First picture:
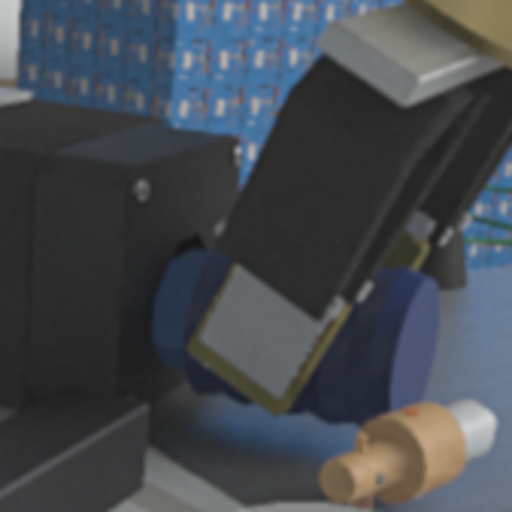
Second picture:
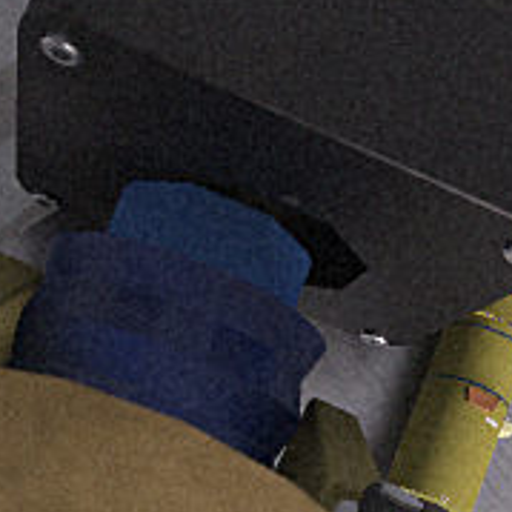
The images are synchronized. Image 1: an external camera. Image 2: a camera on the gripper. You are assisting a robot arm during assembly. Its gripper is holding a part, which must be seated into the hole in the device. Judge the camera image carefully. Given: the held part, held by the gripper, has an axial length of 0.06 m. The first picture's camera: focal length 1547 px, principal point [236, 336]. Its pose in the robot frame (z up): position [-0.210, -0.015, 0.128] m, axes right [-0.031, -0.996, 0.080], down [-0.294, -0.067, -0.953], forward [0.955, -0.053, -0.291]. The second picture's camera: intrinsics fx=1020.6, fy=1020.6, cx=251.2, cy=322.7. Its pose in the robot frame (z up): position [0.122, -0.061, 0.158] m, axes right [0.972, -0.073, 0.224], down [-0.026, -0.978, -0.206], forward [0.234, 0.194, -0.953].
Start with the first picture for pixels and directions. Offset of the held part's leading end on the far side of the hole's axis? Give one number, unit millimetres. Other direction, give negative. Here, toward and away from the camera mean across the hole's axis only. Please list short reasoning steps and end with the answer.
The first picture: tip at [176, 306], hole at [184, 295]
The second picture: tip at [215, 229], hole at [259, 239]
Let g be the gap along the axis, d the offset away from the first picture's camera, and s the offset downward in the first picture
s ≈ 3.1 mm
In the first picture it looks -1.4 mm out along the axis: 0.92 g + 0.38 d = -1.4
In the second picture it looks -6.2 mm across the axis (right is positive): 0.92 d - 0.4 s = -6.2
Solving: g = 0.7 mm, d = -5.4 mm
Answer: -5.4

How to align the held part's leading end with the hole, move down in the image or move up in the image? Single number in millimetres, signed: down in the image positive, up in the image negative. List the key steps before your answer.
Tip at [176, 306], hole at [184, 295]
Gap along the axis ≈ 0.7 mm
Pushed straight in, it lands at [174, 306]
Its miss has a component of 12.8 px down in the image
Scale that way ≈ 4.1 px/mm
Offset = 12.8 / 4.1 = 3.1 mm
Answer: -3.1
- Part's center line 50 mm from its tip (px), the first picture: [372, 347]
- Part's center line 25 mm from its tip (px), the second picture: [150, 394]
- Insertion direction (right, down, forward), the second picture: [0.34, -0.90, 0.27]
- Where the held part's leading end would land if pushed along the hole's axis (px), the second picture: [217, 224]

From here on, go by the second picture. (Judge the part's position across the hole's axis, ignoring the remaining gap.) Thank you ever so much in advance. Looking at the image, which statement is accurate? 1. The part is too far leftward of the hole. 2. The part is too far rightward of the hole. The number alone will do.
1
